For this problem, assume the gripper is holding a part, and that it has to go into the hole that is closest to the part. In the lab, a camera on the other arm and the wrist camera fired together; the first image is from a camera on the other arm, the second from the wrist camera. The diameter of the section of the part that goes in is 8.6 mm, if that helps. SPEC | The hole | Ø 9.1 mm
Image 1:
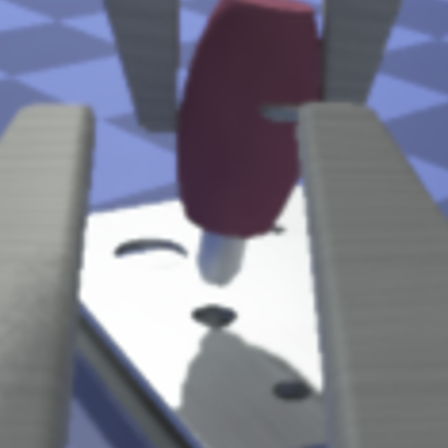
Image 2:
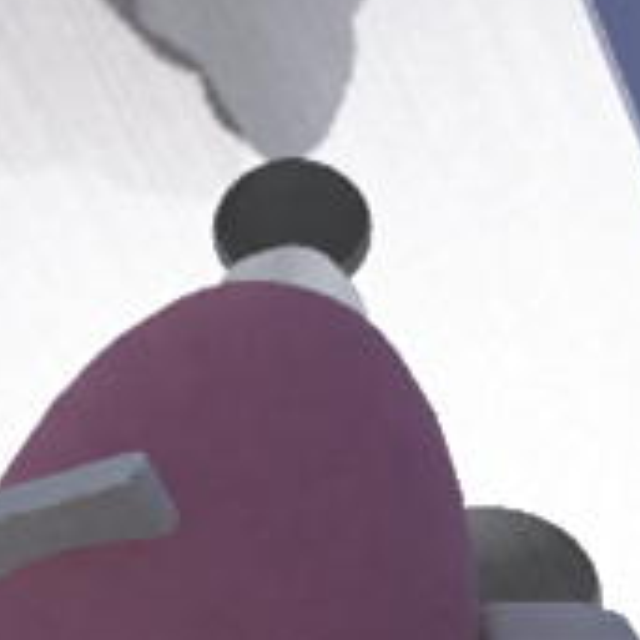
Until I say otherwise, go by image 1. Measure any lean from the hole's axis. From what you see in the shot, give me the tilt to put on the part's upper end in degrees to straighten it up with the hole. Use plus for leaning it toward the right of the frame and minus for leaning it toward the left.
-9°
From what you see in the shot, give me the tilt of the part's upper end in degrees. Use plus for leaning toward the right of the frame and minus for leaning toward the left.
9°
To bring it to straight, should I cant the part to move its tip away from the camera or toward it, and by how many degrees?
Tip away from the camera, 5°
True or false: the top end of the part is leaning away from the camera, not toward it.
True
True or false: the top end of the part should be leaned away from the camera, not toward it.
False
